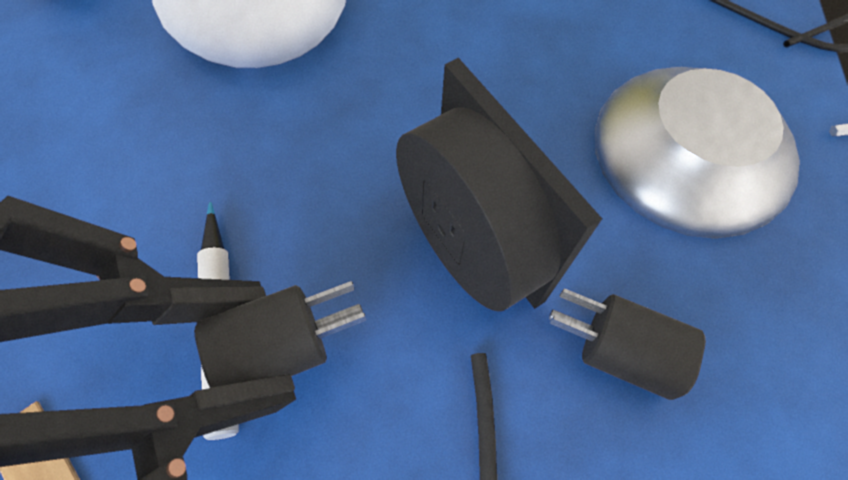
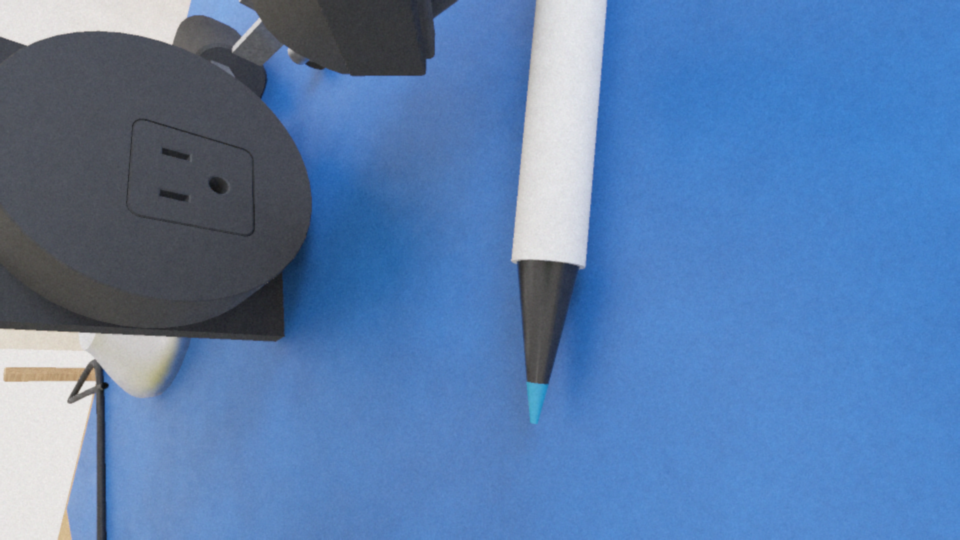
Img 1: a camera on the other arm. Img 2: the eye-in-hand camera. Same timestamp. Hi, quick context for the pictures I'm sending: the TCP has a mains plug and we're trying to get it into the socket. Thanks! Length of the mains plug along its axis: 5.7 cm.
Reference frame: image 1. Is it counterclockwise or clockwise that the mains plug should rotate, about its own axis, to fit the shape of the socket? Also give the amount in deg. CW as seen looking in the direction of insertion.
counterclockwise, 2 degrees

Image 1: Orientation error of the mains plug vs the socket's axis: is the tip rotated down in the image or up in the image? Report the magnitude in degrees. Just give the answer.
down, 10 degrees

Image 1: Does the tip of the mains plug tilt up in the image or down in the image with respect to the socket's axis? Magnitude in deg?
down, 10 degrees

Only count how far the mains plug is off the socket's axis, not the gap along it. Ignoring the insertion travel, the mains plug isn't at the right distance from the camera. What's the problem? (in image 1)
It's too close to the camera.

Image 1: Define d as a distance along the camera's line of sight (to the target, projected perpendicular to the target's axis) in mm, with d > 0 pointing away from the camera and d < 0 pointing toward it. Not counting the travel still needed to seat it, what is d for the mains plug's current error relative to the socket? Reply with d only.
-3.8

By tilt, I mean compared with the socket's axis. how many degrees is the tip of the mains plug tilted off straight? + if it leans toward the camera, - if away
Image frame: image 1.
+5°

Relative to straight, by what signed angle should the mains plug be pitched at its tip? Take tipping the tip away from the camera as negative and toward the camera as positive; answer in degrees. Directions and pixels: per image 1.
-5°

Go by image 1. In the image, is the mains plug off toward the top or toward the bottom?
Bottom

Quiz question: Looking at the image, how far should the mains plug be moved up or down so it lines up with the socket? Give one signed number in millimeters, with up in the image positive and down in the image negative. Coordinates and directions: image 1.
+11.0 mm
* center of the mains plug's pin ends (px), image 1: (360, 304)
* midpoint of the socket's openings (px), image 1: (442, 224)
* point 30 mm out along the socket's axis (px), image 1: (378, 260)
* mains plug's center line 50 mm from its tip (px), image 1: (229, 355)
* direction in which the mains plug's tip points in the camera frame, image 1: [0.92, -0.34, 0.17]
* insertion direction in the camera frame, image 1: [0.84, -0.49, 0.25]
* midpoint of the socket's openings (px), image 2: (196, 179)
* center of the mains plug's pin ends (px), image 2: (272, 43)
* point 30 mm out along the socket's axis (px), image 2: (243, 120)
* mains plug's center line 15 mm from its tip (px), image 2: (306, 10)
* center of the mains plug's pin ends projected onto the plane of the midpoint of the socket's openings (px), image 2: (198, 143)
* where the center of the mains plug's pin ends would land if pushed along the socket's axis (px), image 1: (458, 246)
